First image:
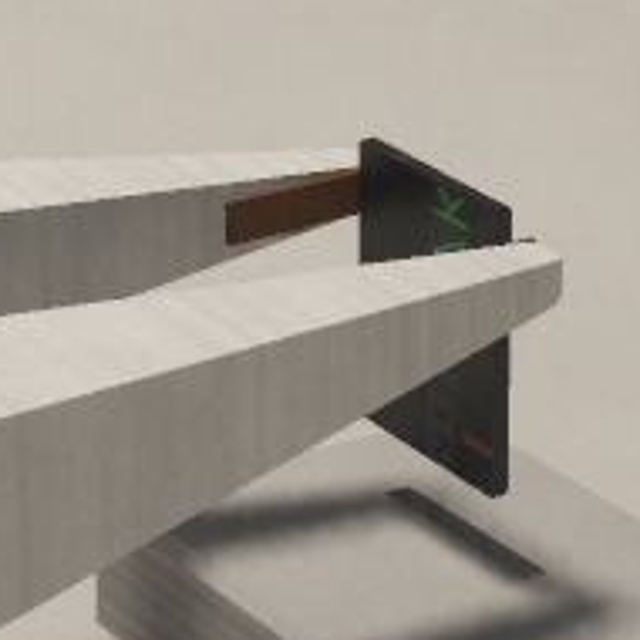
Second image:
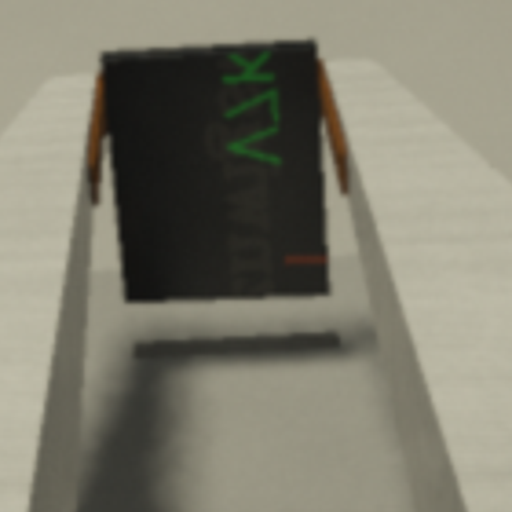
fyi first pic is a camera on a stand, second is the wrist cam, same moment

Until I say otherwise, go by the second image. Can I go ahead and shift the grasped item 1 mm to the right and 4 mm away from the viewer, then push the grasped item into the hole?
Not yet. Tilt the grasped item's tail end 3 degrees away from the viewer, pivoting on its leading end. Then make that move, and guide it straight in.
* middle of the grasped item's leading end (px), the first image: (431, 454)
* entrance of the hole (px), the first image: (464, 531)
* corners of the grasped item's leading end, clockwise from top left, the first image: (359, 415), (375, 411), (507, 495), (490, 500)
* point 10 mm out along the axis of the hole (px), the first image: (468, 445)
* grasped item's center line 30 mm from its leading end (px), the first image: (433, 190)
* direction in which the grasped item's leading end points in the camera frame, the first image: [0.04, 0.93, 0.36]
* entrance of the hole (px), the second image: (235, 344)
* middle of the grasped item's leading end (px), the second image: (226, 295)
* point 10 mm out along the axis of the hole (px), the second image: (228, 272)
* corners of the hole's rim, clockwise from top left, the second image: (133, 342), (338, 331), (341, 347), (132, 358)
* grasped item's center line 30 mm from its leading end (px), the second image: (208, 64)
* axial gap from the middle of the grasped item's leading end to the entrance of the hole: 10 mm
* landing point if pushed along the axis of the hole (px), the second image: (233, 367)
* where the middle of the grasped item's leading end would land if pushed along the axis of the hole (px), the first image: (428, 538)
